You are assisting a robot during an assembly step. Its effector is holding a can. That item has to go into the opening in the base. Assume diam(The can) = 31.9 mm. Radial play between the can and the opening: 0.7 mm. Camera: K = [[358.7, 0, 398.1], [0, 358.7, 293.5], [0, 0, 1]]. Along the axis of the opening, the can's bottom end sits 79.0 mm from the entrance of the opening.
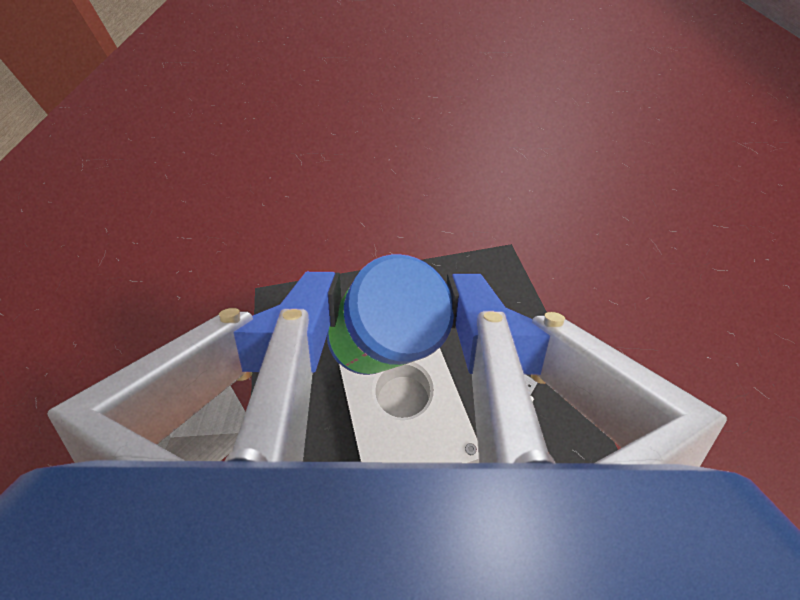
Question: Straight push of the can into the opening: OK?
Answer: Not yet. Tilt the can's upper end 17.1° to the left and 20.1° further from the camera, pivoting on its lower end. Move the can 14.9 mm to the right and 4.3 mm further from the camera. Then push it straight in.
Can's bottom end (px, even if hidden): (365, 335)
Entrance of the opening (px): (402, 388)
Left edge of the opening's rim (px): (375, 392)
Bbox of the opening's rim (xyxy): [375, 363, 430, 416]
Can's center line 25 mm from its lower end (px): (381, 323)
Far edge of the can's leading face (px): (365, 303)
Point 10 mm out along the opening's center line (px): (402, 382)
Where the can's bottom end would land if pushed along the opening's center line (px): (378, 399)
